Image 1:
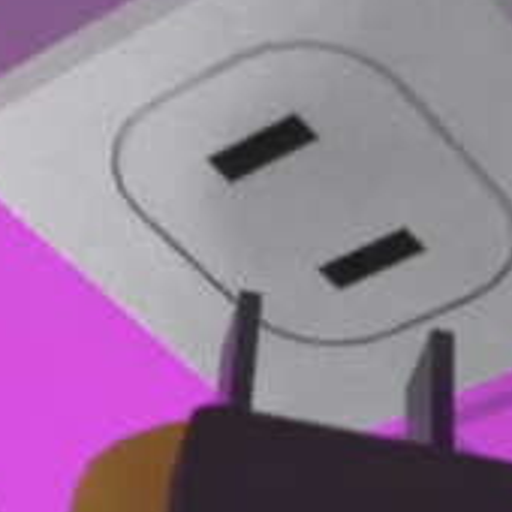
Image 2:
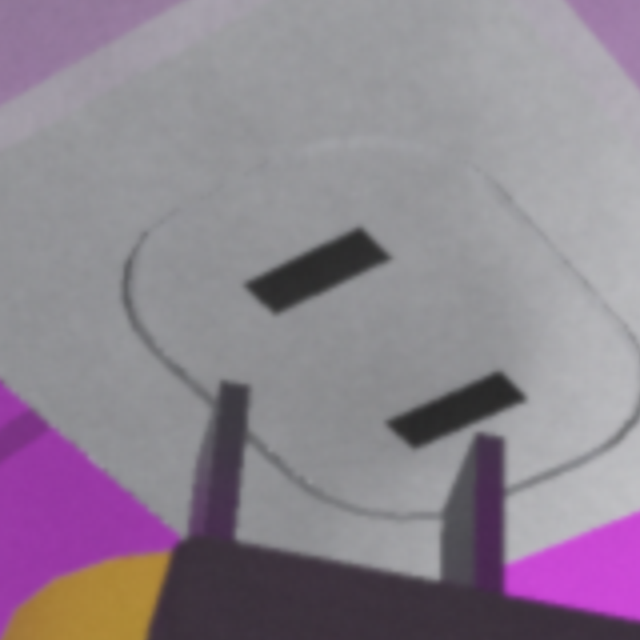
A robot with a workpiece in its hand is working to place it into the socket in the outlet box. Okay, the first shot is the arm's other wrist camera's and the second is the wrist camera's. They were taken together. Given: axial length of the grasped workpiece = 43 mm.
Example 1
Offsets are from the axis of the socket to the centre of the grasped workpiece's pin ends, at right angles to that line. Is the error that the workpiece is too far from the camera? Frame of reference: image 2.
No
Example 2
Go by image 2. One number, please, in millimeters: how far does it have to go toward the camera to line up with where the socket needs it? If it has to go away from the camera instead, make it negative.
-2.6 mm
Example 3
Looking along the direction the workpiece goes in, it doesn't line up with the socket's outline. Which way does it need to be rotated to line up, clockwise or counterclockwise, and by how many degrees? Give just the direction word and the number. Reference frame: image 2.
clockwise 40
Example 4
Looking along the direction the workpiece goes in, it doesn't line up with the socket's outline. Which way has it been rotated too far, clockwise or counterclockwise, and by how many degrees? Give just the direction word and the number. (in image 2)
counterclockwise 40
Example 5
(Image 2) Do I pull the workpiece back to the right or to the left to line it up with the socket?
right
